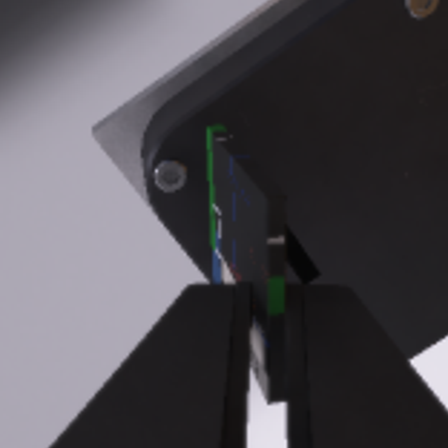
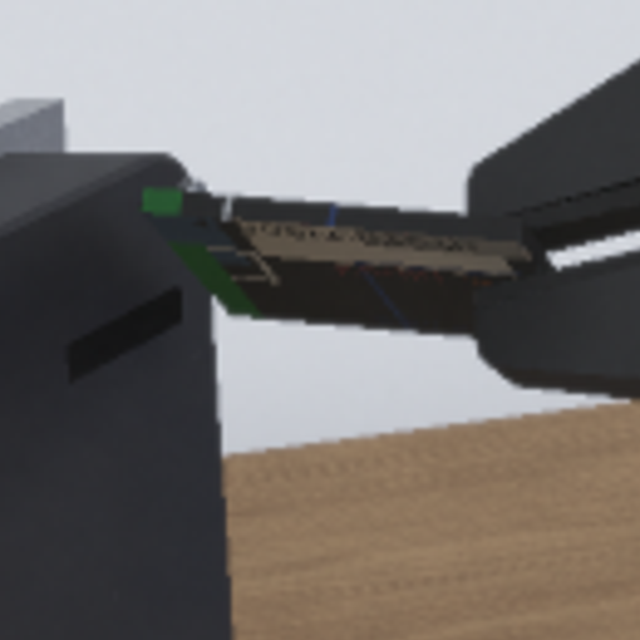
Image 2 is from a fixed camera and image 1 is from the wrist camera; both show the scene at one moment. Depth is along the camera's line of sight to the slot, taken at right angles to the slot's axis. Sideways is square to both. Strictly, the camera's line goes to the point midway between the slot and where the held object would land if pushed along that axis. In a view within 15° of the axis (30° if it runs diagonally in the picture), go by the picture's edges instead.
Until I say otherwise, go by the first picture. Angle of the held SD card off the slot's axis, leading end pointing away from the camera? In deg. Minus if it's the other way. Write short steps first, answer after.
If it were straight, the held SD card would be seen about 22° from end-on
It's seen about 22° from end-on
Its tail end leans 22 - 22 = 0°
Answer: 0
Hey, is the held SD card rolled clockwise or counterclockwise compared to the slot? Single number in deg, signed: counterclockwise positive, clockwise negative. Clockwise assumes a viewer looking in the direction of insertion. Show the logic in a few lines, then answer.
Across its leading end, its midline runs from [209, 210] to [224, 209]
Matched to the slot, that would run from [211, 214] to [223, 205]
So it's rolled about 32° clockwise
Answer: -32
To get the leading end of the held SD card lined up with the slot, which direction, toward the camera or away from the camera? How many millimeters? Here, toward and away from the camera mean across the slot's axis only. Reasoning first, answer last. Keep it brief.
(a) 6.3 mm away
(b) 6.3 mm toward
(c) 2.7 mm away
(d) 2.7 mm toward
The first picture: leading end at [217, 209], slot at [271, 220]
The second picture: leading end at [186, 253], slot at [126, 333]
Let g be the gap along the axis, d the offset away from the first picture's camera, and s the offset to the right in the first picture
s ≈ -6.5 mm
In the first picture it looks -5.0 mm out along the axis: 0.42 g + 0.91 d + 0.06 s = -5.0
In the second picture it looks 4.9 mm out along the axis: 0.93 g - 0.38 d + 0.01 s = 4.9
Solving: g = 2.8 mm, d = -6.3 mm
Answer: a
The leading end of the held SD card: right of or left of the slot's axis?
Left
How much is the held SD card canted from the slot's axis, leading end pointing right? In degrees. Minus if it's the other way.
-4
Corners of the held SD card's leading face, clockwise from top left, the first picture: [206, 125], [221, 124], [227, 285], [213, 286]
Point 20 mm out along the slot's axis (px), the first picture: [302, 279]
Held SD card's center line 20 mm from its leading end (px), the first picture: [249, 263]
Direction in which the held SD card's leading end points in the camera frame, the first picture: [-0.25, -0.41, 0.88]
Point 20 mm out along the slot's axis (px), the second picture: [357, 337]
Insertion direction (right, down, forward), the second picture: [-0.89, 0.00, 0.46]
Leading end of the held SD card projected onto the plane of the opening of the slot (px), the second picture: [155, 253]
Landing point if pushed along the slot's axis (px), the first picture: [214, 202]
